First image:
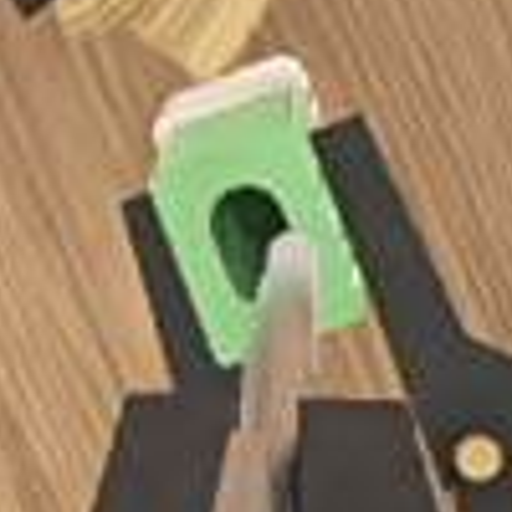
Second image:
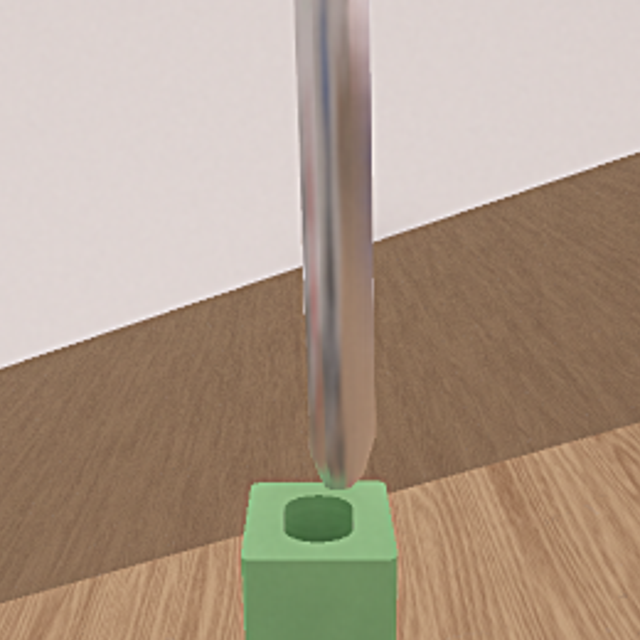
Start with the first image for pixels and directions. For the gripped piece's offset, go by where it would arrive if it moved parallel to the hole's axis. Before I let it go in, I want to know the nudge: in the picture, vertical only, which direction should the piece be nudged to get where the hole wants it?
Up

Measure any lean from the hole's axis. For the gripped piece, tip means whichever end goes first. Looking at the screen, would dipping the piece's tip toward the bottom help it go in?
No

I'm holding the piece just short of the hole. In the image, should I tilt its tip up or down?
Up

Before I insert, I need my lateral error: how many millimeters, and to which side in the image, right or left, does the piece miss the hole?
3.7 mm, right

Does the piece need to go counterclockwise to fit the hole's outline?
Yes

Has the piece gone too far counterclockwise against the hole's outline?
No

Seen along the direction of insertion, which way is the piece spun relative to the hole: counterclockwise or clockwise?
It's spun clockwise.

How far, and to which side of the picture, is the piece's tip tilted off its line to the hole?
2° to the right
